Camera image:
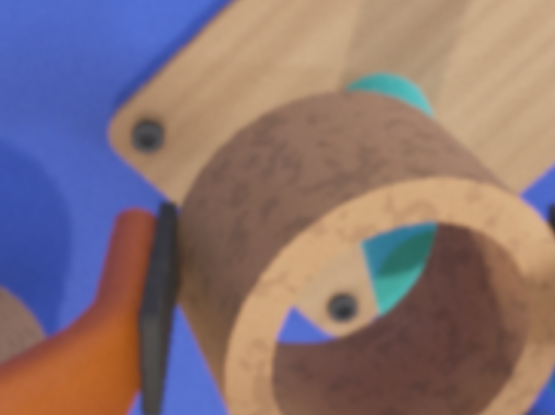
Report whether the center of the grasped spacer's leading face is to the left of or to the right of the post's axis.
left

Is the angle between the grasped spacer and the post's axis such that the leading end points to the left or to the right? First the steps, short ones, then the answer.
Leading end at (325, 238)
20 mm back along its center line: (404, 345)
If it were straight, that would be at (348, 346)
The difference has a component of 52.6 px to the right
At about 11.3 px/mm, that's 52.6 / 11.3 = 4.7 mm
Its rear end leans asin(4.7 / 20) = 14° that way, so its leading end points to the left
Final answer: left

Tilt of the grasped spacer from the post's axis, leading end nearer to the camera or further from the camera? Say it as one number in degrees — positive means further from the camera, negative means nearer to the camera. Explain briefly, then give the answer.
If it were straight, the grasped spacer would be seen about 29° from end-on
It's seen about 36° from end-on
Its rear end leans 36 - 29 = 7° further from the camera, so its leading end points nearer to the camera
Final answer: -7

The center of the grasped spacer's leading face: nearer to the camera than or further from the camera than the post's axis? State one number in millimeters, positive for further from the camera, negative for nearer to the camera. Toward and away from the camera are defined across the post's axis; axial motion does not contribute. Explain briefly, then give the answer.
Leading end at (325, 238), post at (440, 287)
Gap along the axis ≈ 7.0 mm
Pushed straight on, it lands at (319, 207)
Its miss has a component of 110.4 px nearer to the camera
Scale that way ≈ 7.91 px/mm
Offset = 110.4 / 7.91 = 14.0 mm
Final answer: -14.0
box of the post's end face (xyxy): [374, 228, 506, 343]
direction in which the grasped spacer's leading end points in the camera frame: [-0.32, -0.40, 0.86]
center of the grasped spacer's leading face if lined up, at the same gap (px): (453, 320)
